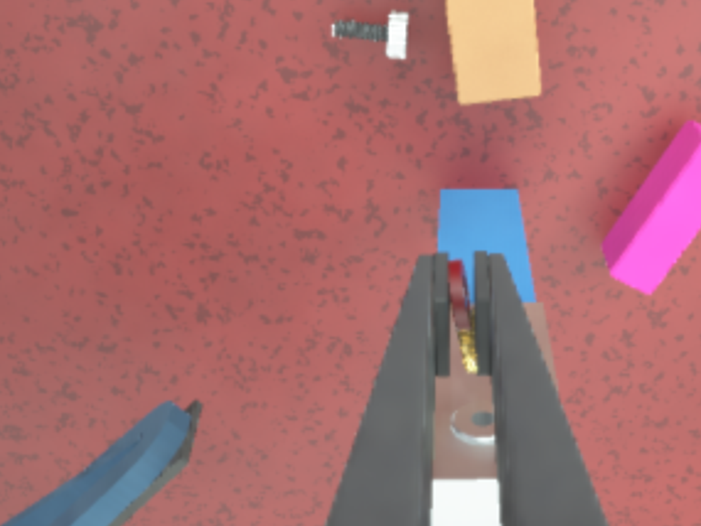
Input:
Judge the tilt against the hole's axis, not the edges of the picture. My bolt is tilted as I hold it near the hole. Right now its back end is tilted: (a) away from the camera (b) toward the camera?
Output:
b
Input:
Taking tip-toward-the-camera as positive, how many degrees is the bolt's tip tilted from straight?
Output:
-8 degrees
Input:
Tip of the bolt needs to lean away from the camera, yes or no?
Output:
No
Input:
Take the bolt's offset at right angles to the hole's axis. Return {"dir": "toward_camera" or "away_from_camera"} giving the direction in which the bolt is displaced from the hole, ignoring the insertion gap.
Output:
{"dir": "away_from_camera"}
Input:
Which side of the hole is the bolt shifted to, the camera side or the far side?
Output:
The far side, 1.5 mm.
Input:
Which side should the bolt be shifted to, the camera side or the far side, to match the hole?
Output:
The camera side, 1.5 mm.
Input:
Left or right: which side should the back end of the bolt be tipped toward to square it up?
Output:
Right
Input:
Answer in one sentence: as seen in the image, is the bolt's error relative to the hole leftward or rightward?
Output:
Its error is leftward.
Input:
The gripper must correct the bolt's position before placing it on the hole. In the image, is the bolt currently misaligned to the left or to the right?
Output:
To the left
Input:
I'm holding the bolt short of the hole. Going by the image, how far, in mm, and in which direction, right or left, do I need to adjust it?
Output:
1.4 mm, right
